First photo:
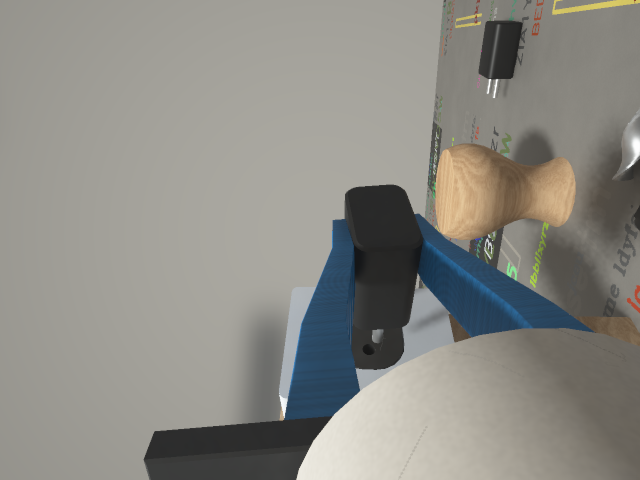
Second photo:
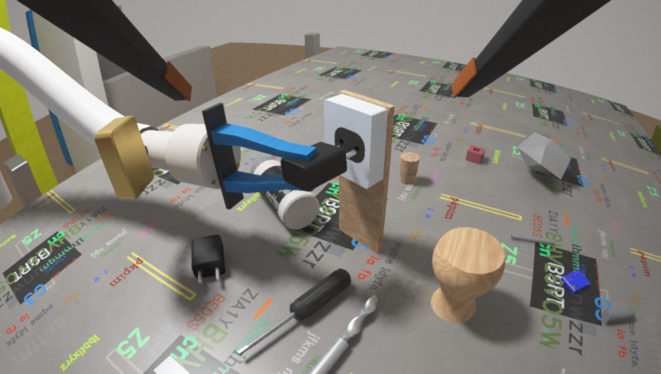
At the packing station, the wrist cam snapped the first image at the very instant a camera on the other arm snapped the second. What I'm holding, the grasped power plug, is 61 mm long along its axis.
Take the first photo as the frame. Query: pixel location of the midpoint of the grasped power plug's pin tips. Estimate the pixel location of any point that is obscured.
(373, 320)
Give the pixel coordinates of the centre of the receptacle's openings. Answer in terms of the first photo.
(368, 330)
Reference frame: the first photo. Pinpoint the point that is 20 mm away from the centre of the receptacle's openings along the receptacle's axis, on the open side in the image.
(369, 301)
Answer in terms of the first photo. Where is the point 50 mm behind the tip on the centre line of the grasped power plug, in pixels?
(379, 236)
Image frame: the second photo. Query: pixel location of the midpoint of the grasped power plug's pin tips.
(346, 149)
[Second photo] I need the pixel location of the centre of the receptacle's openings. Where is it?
(349, 145)
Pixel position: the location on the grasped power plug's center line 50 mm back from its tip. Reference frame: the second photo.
(303, 170)
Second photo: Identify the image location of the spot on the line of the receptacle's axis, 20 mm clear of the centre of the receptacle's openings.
(333, 152)
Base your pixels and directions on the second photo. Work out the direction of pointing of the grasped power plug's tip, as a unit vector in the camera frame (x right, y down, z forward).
[0.72, -0.39, 0.57]
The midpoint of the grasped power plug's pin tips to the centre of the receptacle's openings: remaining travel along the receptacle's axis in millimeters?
5 mm
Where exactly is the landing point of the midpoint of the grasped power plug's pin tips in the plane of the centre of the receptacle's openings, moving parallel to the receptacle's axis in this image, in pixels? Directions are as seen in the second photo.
(350, 148)
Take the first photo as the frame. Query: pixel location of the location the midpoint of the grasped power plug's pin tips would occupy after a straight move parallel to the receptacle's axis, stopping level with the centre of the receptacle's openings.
(373, 327)
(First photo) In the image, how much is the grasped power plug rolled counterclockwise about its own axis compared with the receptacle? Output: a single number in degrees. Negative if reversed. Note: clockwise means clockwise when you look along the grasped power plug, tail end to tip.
6.9
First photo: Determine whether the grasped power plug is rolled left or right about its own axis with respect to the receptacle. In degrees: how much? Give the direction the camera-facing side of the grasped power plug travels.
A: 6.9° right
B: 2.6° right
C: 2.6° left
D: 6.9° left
A
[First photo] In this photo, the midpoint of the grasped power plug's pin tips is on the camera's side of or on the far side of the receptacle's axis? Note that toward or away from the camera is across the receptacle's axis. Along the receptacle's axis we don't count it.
far side
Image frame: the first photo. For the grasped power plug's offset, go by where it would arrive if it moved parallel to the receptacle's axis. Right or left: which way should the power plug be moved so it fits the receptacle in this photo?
left
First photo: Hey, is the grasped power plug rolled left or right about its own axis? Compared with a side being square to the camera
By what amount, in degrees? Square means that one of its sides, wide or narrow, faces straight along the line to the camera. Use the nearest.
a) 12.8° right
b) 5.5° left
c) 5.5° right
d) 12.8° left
a
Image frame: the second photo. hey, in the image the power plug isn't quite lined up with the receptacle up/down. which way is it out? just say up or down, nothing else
down
